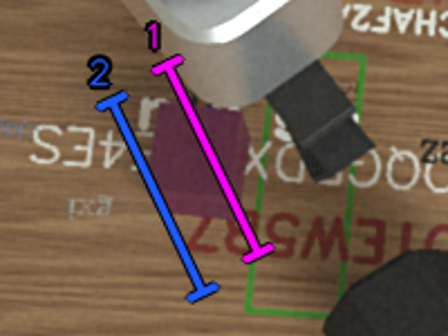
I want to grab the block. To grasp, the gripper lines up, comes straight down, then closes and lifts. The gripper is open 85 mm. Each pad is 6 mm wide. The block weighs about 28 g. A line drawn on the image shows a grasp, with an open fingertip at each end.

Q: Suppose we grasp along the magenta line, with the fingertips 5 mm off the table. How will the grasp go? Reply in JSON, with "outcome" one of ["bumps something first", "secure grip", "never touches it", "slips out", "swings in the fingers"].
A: {"outcome": "secure grip"}
